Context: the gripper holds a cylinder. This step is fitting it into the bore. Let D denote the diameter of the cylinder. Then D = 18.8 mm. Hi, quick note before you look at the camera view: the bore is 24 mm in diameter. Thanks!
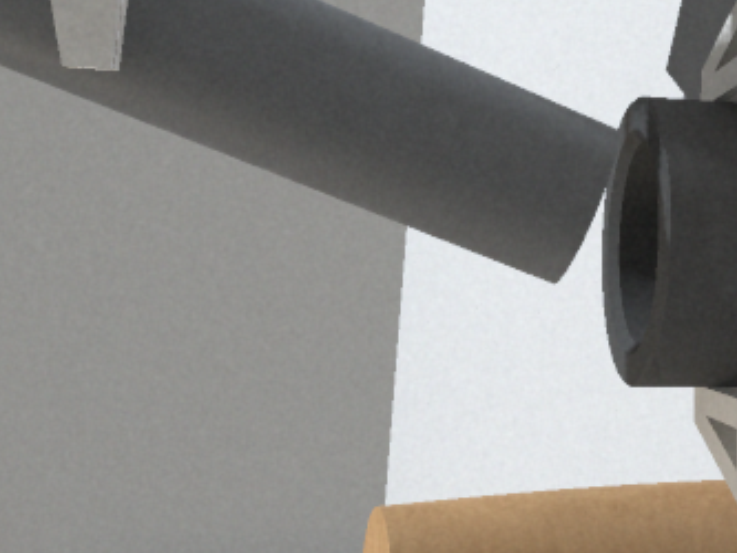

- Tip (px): (584, 206)
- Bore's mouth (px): (630, 242)
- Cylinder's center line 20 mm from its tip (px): (413, 135)
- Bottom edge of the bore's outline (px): (627, 343)
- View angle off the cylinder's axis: 81.2°
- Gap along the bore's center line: 7 mm
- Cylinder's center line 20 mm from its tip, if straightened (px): (400, 198)
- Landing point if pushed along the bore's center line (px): (643, 208)
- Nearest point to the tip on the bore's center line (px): (573, 240)
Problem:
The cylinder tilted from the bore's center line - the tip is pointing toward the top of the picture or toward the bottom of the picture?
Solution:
Down
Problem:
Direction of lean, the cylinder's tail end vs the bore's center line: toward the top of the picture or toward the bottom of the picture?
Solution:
Up
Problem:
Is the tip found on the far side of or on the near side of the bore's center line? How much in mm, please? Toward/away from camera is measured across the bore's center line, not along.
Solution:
6 mm to the near side
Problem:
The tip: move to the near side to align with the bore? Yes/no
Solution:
No
